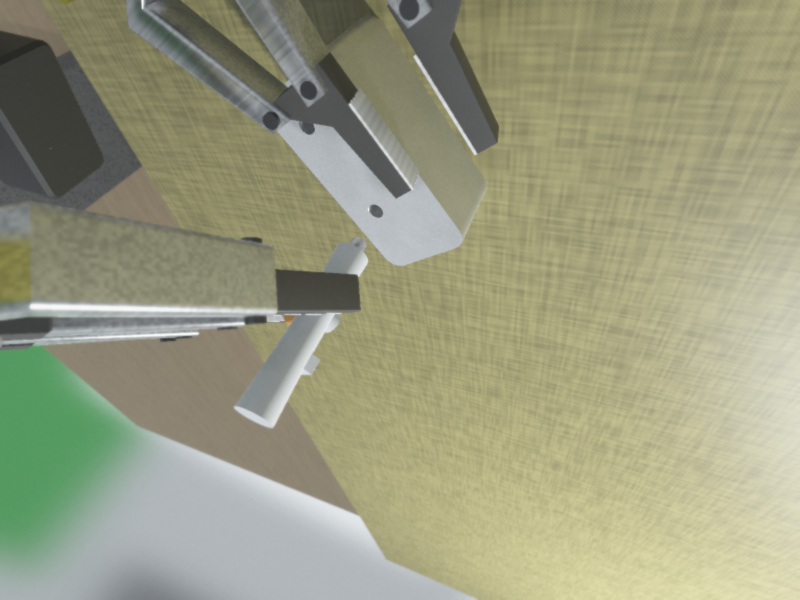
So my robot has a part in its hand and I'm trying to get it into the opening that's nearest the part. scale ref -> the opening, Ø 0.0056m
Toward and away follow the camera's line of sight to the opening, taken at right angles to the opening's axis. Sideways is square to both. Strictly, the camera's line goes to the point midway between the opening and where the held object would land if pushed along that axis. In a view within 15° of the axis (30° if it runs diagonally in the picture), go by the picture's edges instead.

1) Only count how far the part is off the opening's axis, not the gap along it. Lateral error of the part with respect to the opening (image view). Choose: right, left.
Right
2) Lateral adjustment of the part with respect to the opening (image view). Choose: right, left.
Left
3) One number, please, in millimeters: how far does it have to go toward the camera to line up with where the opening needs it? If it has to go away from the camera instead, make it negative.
-3.6 mm
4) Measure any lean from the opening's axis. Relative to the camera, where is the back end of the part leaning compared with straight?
Away from the camera
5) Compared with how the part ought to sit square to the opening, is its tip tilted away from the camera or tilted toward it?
Toward it
